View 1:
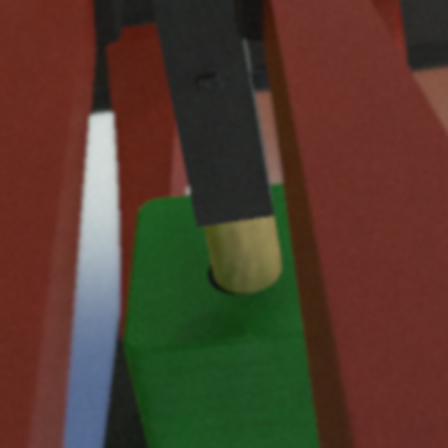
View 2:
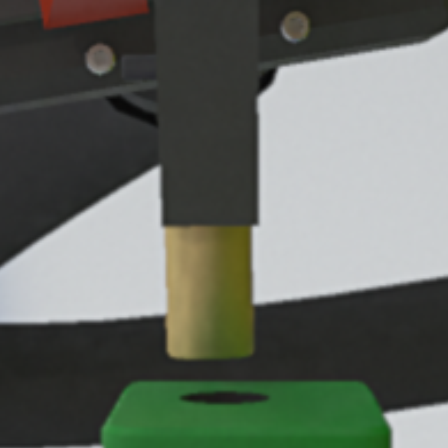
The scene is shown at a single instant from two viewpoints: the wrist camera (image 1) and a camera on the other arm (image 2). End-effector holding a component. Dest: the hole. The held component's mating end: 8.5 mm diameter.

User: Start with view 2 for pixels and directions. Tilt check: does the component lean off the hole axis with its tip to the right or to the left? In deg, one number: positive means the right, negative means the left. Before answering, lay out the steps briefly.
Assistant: Tip at [211, 354]
30 mm back along its center line: [204, 26]
If it were straight, that would be at [208, 26]
The difference has a component of 3.6 px to the left
At about 10.83 px/mm, that's 3.6 / 10.83 = 0.3 mm
Its back end leans asin(0.3 / 30) = 1° that way, so its tip points to the right
Answer: 1
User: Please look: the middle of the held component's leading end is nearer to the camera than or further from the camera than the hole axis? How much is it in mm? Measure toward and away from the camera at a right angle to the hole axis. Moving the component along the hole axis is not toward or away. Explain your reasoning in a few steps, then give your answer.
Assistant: View 2: tip at [211, 354], hole at [224, 397]
View 1: tip at [248, 271], hole at [241, 270]
Let g be the gap along the axis, d the offset away from view 2's camera, and s the offset to the right in view 2
s ≈ -1.3 mm
In view 2 it looks 4.3 mm out along the axis: 0.99 g + 0.14 d = 4.3
In view 1 it looks -0.3 mm out along the axis: 0.78 g - 0.62 d + 0.07 s = -0.3
Solving: g = 3.6 mm, d = 4.9 mm
Answer: Further, 4.9 mm
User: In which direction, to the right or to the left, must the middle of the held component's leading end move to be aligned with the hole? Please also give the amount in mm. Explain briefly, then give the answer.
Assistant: Tip at [211, 354], hole at [224, 397]
Gap along the axis ≈ 3.6 mm
Pushed straight in, it lands at [211, 390]
Its miss has a component of 13.5 px to the left
Scale that way ≈ 10.18 px/mm
Offset = 13.5 / 10.18 = 1.3 mm
Answer: Right, 1.3 mm
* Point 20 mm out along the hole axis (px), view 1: [214, 137]
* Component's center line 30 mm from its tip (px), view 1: [208, 59]
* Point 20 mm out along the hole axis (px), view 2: [223, 180]
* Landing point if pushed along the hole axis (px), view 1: [252, 294]
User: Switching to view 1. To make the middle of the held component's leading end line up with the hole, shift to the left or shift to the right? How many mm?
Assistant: Left, 0.8 mm
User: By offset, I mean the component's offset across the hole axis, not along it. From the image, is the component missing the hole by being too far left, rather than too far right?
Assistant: No
